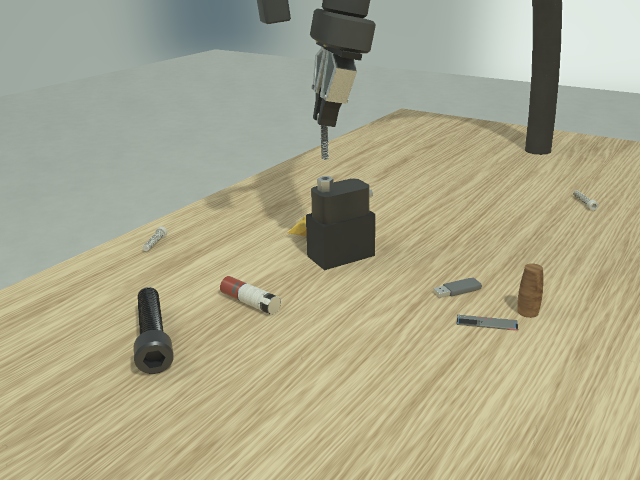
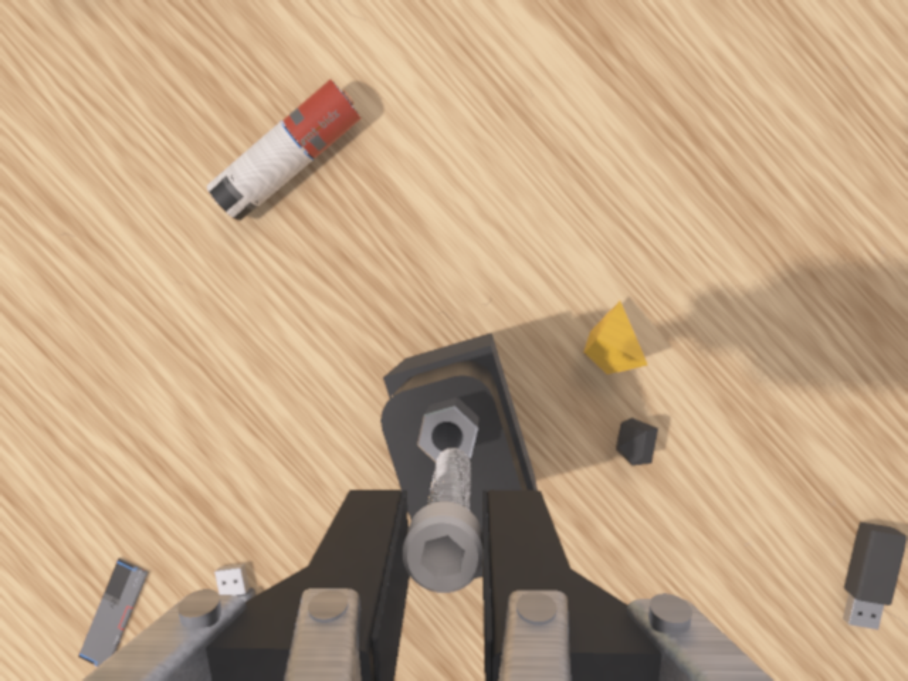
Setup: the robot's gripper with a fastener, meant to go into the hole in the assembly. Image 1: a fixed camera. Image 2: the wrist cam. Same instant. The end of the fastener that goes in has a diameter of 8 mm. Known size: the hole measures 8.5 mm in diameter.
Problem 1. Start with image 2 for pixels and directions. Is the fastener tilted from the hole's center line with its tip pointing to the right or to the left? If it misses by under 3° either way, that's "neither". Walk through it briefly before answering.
Tip at (453, 464)
30 mm back along its center line: (447, 515)
If it were straight, that would be at (441, 516)
The difference has a component of 5.6 px to the right
At about 5.57 px/mm, that's 5.6 / 5.57 = 1.0 mm
Its back end leans asin(1.0 / 30) = 2° that way, so its tip points to the left
So: neither
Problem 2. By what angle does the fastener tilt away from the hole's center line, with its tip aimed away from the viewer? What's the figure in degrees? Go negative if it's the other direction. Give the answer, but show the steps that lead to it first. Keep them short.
Tip at (453, 464)
30 mm back along its center line: (447, 515)
If it were straight, that would be at (441, 516)
The difference has a component of 2.5 px toward the viewer
At about 5.34 px/mm, that's 2.5 / 5.34 = 0.5 mm
Its back end leans asin(0.5 / 30) = 1° that way, so its tip points away from the viewer
So: +1
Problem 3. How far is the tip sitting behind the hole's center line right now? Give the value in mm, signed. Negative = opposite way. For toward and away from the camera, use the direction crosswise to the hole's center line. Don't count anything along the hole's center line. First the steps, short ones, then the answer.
Image 2: tip at (453, 464), hole at (447, 436)
Image 1: tip at (325, 158), hole at (325, 178)
Let g be the gap along the axis, d the offset away from image 2's camera, and s the offset to the right in image 2
s ≈ 3.3 mm
In image 2 it looks 5.5 mm out along the axis: 0.27 g + 0.96 d - 0.04 s = 5.5
In image 1 it looks 19.9 mm out along the axis: 0.94 g - 0.02 d + 0.35 s = 19.9
Solving: g = 19.9 mm, d = 0.3 mm
So: +0.3
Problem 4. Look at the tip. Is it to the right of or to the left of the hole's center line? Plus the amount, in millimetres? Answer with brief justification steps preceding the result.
Tip at (453, 464), hole at (447, 436)
Gap along the axis ≈ 20.0 mm
Pushed straight in, it lands at (458, 440)
Its miss has a component of 12.3 px to the right
Scale that way ≈ 3.79 px/mm
Offset = 12.3 / 3.79 = 3.2 mm
So: right, 3.2 mm
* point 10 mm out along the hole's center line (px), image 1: (325, 169)
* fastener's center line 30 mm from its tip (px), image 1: (324, 129)
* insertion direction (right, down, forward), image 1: [0.02, 0.90, 0.43]
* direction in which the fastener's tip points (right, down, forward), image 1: [0.04, 0.92, 0.40]
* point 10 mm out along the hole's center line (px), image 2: (443, 447)
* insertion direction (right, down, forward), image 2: [0.07, -0.10, 0.99]
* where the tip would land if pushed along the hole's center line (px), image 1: (325, 177)
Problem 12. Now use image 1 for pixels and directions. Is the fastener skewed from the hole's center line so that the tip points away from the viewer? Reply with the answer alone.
no
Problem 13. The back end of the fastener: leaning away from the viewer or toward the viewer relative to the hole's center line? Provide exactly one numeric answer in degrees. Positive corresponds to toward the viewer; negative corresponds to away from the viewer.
-2
